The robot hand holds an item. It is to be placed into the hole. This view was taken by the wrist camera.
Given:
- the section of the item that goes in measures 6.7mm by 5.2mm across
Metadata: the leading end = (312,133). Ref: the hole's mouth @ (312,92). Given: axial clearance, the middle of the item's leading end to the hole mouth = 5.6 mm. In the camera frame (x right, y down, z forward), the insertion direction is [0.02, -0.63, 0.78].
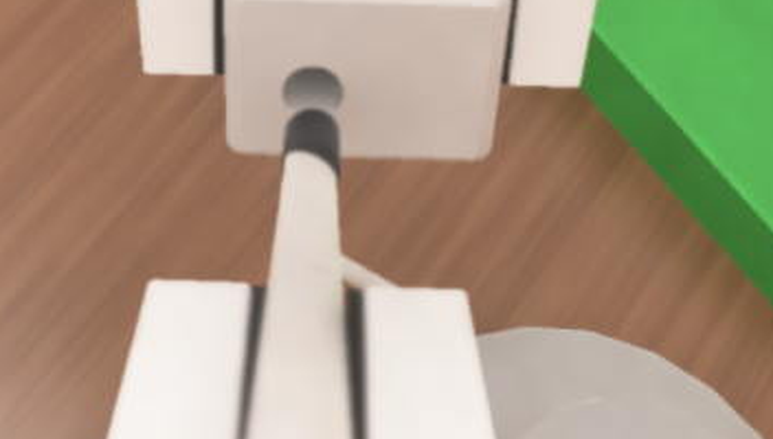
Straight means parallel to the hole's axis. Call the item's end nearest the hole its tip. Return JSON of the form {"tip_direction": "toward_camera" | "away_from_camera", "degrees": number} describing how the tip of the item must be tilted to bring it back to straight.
{"tip_direction": "toward_camera", "degrees": 15.8}
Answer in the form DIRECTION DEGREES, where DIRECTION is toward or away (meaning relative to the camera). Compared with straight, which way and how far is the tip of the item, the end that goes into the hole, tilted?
away 15.8
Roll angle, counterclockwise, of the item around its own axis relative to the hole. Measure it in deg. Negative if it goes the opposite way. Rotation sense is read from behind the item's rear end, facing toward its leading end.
-30.0
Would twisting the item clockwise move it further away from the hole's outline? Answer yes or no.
Yes
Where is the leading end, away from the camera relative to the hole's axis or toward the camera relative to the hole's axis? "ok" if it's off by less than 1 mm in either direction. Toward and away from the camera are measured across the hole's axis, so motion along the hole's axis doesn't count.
away
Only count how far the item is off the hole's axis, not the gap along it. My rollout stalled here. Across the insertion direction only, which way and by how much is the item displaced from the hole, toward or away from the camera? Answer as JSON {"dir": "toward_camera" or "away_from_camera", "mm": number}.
{"dir": "away_from_camera", "mm": 2.2}
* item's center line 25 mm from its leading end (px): (309,214)
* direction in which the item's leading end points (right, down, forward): [0.01, -0.39, 0.92]
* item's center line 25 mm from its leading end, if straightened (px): (307,270)
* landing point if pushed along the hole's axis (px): (312,107)
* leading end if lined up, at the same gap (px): (312,118)
